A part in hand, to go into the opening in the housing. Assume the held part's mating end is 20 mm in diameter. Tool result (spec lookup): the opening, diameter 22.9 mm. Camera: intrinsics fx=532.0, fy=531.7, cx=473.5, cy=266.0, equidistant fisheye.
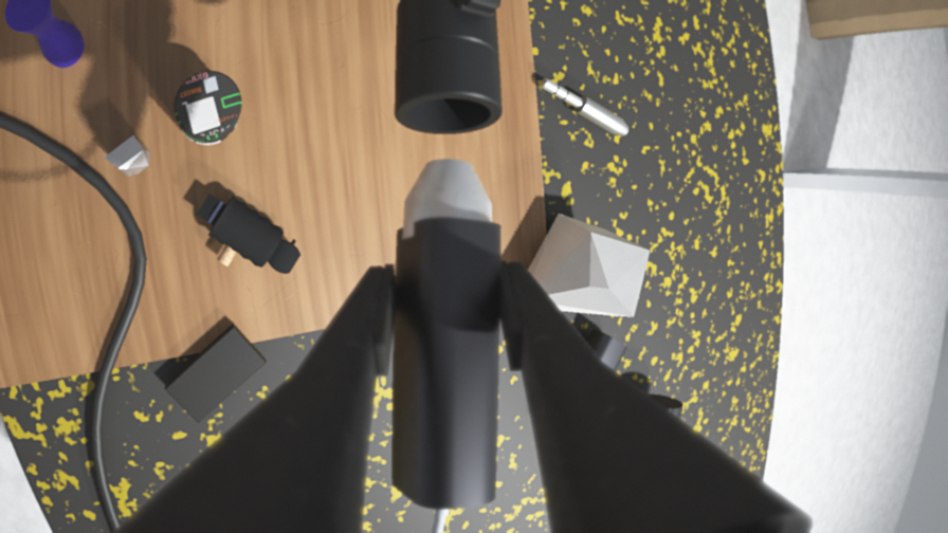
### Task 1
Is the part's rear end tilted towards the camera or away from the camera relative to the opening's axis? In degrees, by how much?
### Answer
0°
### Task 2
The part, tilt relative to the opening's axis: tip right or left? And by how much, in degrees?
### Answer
3° right
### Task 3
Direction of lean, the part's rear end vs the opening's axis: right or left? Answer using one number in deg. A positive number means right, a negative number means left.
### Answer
-3
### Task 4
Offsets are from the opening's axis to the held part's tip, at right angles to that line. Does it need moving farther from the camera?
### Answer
Yes.
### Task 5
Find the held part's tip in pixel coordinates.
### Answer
(448, 165)
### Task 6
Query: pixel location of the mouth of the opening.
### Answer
(448, 115)
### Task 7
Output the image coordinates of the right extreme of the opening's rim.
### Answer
(490, 115)
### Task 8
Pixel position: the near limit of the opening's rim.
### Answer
(448, 98)
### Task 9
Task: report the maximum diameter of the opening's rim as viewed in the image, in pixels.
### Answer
85
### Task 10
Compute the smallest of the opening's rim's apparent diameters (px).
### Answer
33
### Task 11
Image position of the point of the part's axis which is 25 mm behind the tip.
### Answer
(445, 272)
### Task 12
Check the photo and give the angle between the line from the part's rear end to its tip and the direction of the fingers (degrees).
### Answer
56
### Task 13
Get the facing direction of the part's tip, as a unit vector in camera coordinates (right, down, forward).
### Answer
[0.02, -0.99, 0.11]
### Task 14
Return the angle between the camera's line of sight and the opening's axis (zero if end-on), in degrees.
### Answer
67
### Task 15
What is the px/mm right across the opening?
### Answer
3.7
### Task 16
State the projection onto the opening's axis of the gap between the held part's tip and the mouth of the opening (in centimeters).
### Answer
1.87
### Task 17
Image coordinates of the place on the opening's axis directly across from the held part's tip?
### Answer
(450, 182)
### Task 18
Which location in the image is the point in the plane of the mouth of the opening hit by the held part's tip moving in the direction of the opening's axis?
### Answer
(447, 93)
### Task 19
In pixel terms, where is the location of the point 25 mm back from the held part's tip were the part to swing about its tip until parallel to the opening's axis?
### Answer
(451, 272)
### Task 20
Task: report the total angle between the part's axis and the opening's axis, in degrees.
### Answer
3
